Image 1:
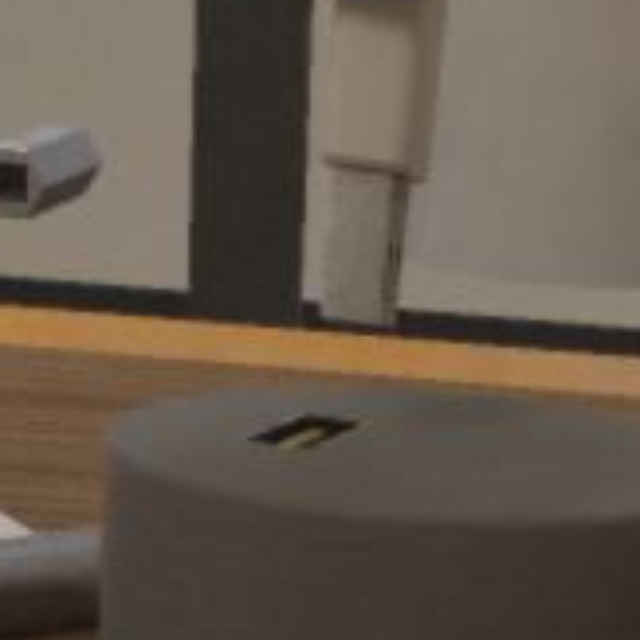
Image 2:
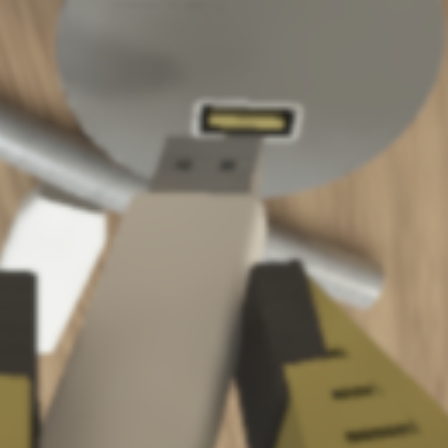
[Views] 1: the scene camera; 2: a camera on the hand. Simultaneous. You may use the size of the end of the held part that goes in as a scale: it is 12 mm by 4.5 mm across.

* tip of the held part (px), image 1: (358, 324)
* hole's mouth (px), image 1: (307, 432)
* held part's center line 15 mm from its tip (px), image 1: (378, 134)
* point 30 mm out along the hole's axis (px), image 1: (322, 46)
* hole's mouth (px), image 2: (247, 121)
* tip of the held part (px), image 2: (216, 148)
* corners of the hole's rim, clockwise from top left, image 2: (200, 103), (298, 107), (292, 137), (196, 133)
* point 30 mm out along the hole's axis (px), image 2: (252, 294)
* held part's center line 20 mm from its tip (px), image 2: (183, 264)
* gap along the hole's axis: 8 mm
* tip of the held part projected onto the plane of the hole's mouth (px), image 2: (216, 106)
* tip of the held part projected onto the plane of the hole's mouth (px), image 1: (353, 427)

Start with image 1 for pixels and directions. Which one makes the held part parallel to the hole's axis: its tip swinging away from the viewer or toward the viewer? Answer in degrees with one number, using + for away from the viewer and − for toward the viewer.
9

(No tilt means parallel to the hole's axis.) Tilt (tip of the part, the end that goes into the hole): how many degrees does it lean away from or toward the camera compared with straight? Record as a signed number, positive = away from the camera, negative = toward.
-9°

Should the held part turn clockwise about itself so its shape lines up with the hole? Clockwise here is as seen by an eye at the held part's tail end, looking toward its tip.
yes

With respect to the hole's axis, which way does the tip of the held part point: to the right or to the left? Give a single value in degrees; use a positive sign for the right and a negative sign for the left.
-4

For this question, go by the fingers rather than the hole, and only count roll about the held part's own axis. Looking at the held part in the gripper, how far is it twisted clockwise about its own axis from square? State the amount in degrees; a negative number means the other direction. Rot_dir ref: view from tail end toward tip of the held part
-13

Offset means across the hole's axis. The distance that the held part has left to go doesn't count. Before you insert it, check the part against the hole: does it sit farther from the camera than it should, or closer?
Farther

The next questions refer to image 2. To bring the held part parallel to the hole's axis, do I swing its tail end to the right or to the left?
right

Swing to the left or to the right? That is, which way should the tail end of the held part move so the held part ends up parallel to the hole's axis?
right

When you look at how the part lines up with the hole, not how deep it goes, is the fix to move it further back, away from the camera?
Yes

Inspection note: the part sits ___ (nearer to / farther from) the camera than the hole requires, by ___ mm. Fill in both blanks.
Nearer to, 3 mm
